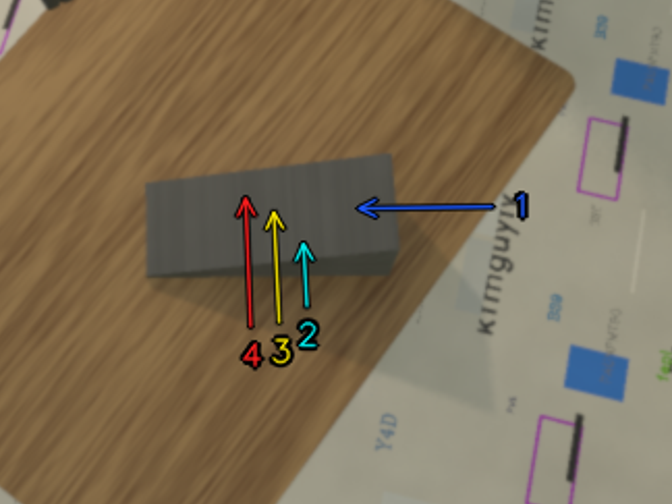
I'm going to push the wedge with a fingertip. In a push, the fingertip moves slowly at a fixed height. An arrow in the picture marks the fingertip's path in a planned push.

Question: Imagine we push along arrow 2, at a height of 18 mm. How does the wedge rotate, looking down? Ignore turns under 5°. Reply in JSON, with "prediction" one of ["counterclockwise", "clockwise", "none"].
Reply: {"prediction": "none"}
